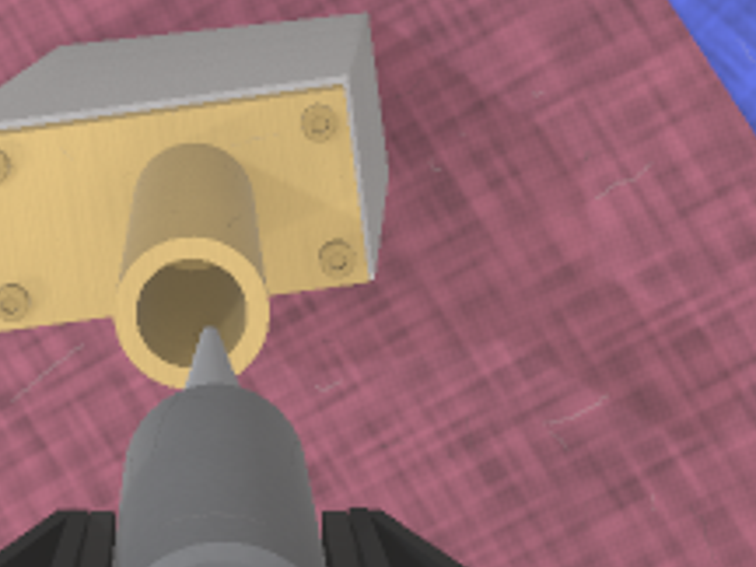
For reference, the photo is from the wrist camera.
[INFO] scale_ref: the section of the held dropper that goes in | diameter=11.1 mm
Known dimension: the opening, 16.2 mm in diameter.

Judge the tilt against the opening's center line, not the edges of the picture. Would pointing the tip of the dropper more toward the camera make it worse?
No

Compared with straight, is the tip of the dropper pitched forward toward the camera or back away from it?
The tip is pitched back away from the camera.

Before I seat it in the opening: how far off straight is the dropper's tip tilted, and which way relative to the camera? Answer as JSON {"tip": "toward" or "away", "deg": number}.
{"tip": "away", "deg": 3}

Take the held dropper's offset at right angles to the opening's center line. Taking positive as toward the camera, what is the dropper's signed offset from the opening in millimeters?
+3 mm

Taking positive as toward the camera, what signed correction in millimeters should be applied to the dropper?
-3 mm

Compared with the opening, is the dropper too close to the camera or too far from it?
Too close

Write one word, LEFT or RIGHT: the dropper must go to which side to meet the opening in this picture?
LEFT

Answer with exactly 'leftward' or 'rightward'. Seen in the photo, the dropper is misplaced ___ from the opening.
rightward

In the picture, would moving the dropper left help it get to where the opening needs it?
Yes
